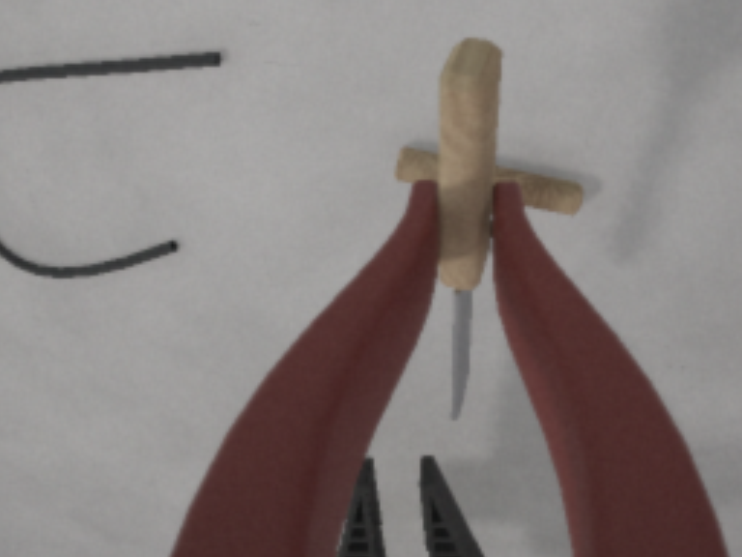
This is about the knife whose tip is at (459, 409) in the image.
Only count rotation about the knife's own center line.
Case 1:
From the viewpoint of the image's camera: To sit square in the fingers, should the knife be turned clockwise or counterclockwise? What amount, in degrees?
12 degrees counterclockwise
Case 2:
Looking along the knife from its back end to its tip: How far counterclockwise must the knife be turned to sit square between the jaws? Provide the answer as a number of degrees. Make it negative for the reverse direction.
12
